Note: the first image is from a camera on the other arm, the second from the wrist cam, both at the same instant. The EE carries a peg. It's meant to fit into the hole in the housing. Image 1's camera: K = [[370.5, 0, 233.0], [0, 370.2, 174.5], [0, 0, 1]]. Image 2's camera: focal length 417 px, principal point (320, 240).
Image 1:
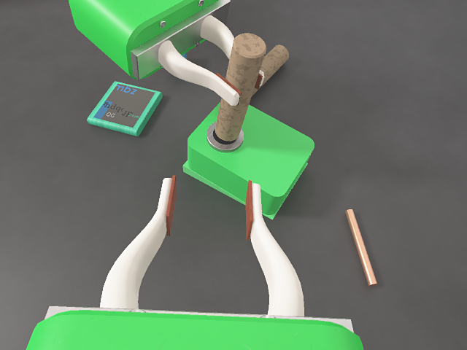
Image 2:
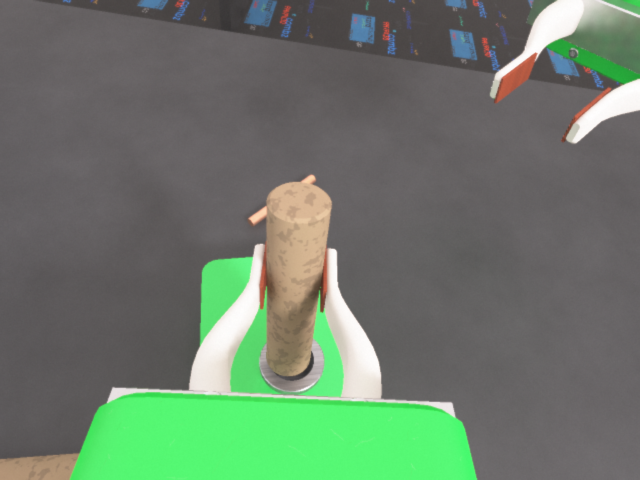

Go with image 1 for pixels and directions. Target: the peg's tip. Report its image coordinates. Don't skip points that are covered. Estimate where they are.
(227, 131)

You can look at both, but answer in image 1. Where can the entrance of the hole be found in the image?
(225, 134)

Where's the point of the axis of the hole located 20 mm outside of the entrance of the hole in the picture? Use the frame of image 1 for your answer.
(227, 118)

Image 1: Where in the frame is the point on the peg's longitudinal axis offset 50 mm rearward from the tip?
(238, 89)

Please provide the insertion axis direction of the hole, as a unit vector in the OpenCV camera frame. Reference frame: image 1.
[-0.10, 0.51, 0.86]

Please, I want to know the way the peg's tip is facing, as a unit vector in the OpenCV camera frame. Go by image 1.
[-0.16, 0.45, 0.88]

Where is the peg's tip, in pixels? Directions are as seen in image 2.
(288, 357)

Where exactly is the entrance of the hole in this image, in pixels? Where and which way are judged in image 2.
(292, 359)

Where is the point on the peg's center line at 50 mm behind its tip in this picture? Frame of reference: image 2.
(293, 285)

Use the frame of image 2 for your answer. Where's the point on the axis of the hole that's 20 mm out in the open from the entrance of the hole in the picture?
(294, 338)

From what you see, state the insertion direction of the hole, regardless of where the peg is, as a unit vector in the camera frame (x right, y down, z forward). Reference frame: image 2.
[-0.09, 0.66, 0.75]

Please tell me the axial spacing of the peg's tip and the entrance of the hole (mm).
2.3 mm

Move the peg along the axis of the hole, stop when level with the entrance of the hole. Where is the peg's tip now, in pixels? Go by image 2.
(288, 359)

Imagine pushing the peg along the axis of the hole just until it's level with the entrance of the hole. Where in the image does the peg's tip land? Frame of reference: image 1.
(226, 132)

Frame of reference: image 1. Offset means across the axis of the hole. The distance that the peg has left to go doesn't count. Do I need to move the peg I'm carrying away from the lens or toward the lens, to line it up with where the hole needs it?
I need to move it toward the lens.

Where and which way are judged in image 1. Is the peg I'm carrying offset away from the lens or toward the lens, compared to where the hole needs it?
It's offset away from the lens.

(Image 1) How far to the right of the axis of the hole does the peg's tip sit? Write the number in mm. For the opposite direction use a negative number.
1.1

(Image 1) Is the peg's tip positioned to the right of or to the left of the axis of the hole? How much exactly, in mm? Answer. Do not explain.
right, 1.1 mm

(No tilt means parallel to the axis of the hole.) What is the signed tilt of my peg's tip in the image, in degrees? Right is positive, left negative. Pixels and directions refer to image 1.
-4°

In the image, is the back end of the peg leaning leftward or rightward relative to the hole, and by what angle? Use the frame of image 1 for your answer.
Rightward, 4°

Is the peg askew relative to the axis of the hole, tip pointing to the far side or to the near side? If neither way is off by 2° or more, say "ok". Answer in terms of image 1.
far side

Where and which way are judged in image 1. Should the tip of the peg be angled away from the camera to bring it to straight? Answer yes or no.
no
